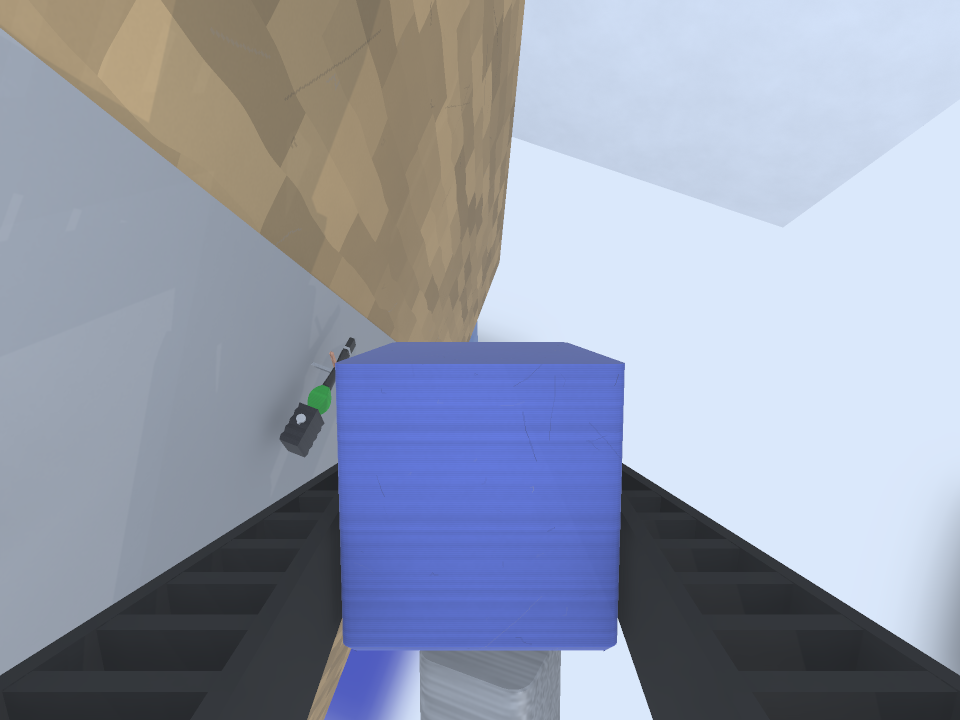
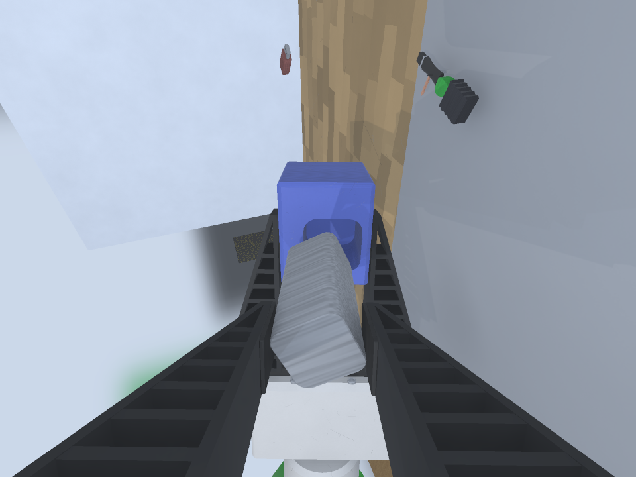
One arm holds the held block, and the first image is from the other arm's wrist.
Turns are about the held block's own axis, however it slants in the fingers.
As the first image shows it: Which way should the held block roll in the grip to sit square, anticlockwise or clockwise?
anticlockwise

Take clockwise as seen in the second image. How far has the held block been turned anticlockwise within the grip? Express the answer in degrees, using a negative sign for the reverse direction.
+27
